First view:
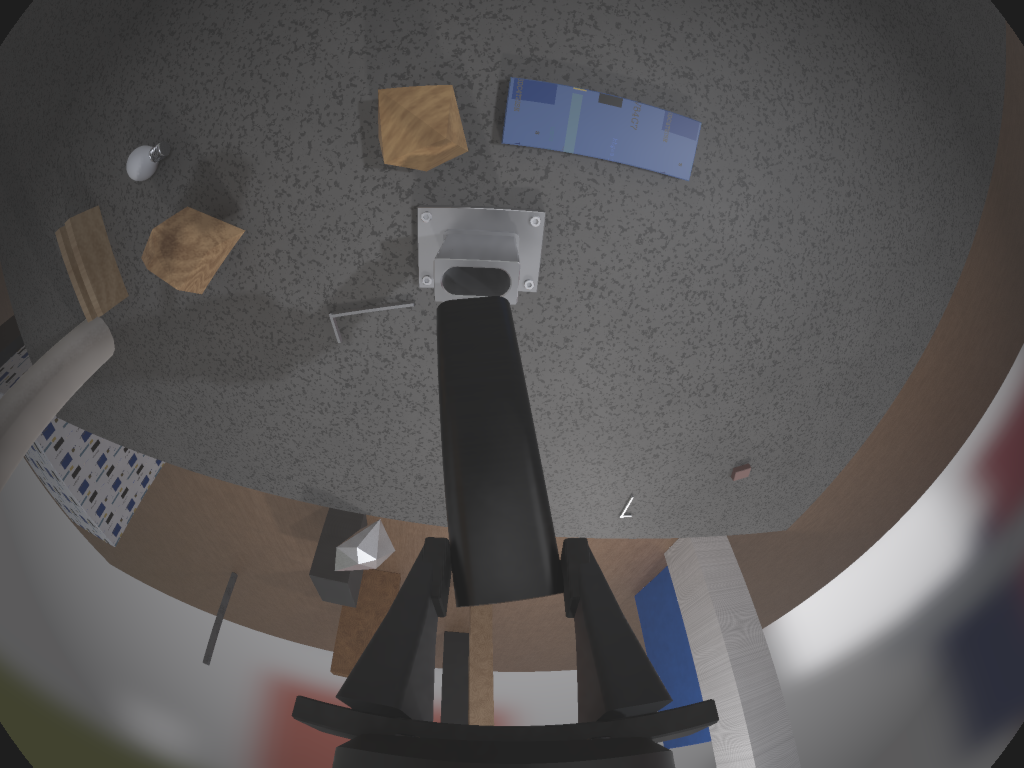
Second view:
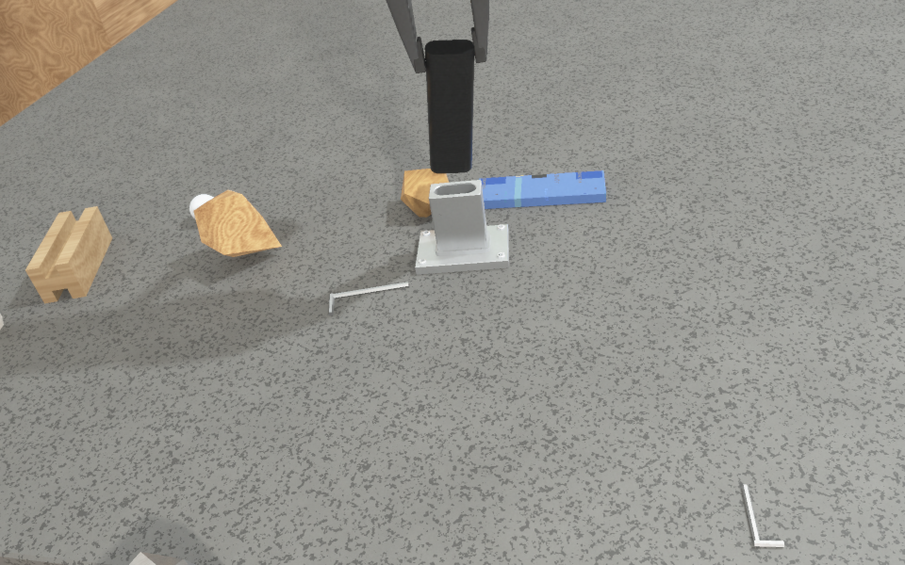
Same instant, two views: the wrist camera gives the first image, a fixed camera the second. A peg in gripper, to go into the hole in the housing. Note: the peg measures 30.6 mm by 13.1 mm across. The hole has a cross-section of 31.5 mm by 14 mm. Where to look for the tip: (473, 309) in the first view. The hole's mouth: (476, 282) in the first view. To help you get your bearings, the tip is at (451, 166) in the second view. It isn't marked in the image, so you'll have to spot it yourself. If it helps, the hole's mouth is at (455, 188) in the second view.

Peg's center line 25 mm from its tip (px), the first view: (478, 356)
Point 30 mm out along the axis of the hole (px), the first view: (472, 309)
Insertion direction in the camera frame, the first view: [-0.04, -0.59, 0.81]
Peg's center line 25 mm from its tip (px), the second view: (450, 142)
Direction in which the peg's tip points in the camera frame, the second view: [0.01, 0.55, 0.83]
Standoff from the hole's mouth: 21 mm
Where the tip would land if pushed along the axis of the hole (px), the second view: (454, 191)
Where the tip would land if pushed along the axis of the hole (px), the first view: (475, 290)

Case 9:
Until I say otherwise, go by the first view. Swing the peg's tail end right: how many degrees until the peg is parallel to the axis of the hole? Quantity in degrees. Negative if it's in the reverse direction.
-9

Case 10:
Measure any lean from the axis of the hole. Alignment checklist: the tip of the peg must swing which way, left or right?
right

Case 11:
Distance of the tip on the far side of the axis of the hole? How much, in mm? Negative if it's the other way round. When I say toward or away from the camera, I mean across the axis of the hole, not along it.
+4

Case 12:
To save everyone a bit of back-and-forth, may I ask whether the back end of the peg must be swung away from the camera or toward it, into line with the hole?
Toward

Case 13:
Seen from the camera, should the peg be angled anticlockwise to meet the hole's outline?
No

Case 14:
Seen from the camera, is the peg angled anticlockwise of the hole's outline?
Yes

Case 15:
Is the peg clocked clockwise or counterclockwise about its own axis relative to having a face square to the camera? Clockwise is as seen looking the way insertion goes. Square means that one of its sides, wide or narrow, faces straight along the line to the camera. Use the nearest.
Clockwise

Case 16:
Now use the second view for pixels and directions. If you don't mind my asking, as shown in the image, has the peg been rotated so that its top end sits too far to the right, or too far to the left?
Its top end sits 5° too far to the right.
